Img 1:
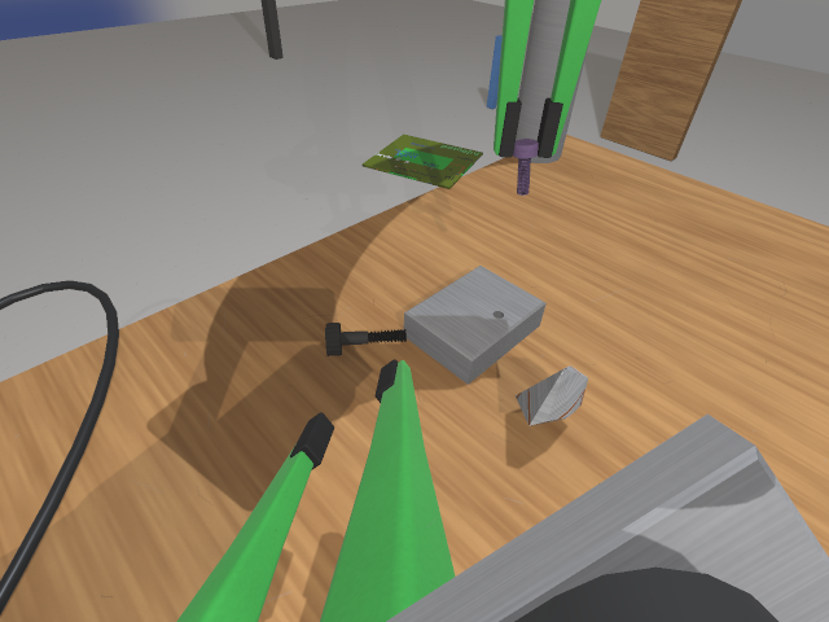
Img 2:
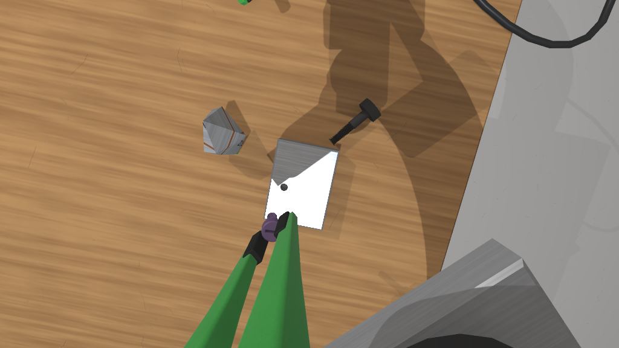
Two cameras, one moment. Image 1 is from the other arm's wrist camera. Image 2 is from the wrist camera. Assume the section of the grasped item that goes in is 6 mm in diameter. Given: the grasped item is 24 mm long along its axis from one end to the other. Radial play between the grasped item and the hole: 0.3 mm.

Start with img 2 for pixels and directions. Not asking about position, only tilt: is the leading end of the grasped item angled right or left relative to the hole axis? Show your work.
Leading end at (272, 216)
20 mm back along its center line: (272, 228)
If it were straight, that would be at (266, 228)
The difference has a component of 5.8 px right
At about 1.91 px/mm, that's 5.8 / 1.91 = 3.0 mm
Its tail end leans asin(3.0 / 20) = 9° that way, so its leading end points left
Final answer: Left
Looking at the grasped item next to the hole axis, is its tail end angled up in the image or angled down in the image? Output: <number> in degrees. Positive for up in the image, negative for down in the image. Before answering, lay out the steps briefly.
Leading end at (272, 216)
20 mm back along its center line: (272, 228)
If it were straight, that would be at (266, 228)
The difference has a component of 0.4 px down in the image
At about 1.83 px/mm, that's 0.4 / 1.83 = 0.2 mm
Its tail end leans asin(0.2 / 20) = 1° that way, so its leading end points up in the image
Final answer: -1
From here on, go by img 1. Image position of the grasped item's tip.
(522, 193)
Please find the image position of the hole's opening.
(498, 314)
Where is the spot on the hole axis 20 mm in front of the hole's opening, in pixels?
(503, 288)
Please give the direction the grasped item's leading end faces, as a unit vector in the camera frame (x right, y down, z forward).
[0.08, 0.80, 0.59]
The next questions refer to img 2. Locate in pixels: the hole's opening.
(284, 187)
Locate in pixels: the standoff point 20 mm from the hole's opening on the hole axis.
(281, 192)
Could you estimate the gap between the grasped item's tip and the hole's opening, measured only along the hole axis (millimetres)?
78.1 mm
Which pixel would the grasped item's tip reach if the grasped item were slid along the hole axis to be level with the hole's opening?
(284, 188)
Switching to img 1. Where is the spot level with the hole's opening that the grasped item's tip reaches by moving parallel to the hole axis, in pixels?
(498, 313)
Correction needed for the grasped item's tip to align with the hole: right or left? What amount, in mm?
Right, 0.3 mm
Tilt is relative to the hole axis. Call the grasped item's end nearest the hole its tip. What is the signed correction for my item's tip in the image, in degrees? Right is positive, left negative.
-8°
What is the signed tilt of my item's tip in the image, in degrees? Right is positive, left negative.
8°
